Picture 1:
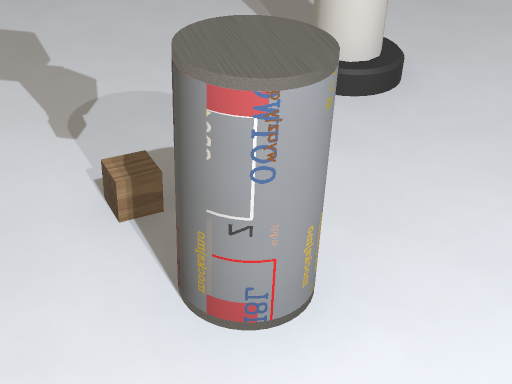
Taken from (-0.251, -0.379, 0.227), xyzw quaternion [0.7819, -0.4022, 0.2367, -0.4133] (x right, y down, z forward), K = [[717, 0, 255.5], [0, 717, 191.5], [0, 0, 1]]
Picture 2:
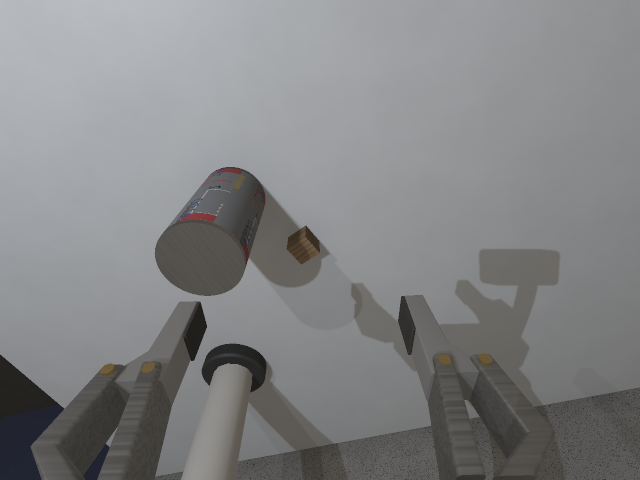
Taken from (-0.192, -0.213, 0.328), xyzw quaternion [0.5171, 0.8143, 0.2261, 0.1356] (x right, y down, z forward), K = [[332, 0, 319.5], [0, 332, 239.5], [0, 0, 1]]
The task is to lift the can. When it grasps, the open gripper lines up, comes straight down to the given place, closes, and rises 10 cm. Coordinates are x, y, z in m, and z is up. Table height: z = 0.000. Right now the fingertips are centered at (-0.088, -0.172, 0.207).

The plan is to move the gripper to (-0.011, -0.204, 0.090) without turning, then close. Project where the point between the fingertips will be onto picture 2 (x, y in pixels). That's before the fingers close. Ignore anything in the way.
(237, 266)

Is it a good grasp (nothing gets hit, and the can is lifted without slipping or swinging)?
No
